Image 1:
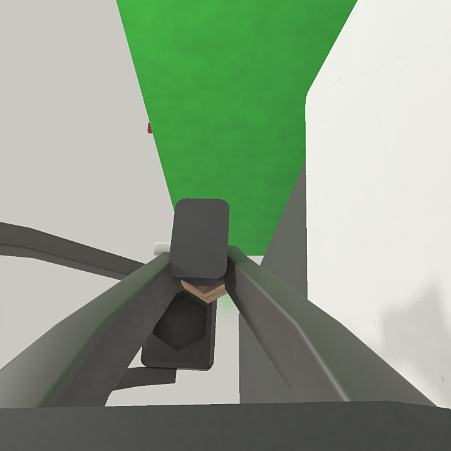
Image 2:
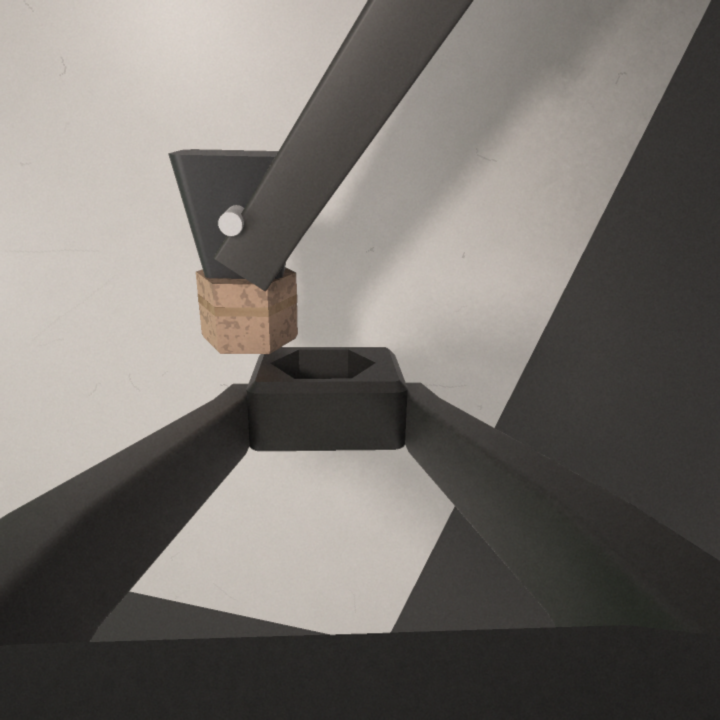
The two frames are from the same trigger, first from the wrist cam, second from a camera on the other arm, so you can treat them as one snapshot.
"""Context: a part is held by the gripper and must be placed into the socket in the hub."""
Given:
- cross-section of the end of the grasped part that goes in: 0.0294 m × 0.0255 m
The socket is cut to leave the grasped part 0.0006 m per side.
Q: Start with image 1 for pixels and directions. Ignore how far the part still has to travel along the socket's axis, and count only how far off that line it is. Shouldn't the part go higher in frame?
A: No
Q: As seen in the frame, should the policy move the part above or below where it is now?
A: Below
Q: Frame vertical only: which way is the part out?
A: Toward the top
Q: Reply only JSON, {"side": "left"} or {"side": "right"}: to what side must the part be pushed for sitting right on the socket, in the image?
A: {"side": "left"}
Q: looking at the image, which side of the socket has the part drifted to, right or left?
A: right
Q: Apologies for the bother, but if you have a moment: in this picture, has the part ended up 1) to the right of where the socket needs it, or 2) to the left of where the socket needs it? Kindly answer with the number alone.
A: 1
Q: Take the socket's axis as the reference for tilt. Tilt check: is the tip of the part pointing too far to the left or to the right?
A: right
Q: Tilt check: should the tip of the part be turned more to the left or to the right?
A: left
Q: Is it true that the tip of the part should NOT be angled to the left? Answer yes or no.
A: no
